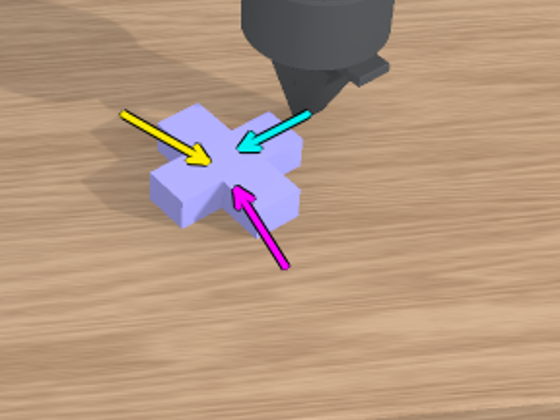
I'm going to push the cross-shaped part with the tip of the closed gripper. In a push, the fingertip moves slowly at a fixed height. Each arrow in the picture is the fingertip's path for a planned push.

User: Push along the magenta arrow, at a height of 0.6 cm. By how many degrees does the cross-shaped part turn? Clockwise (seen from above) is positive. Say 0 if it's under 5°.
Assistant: 0
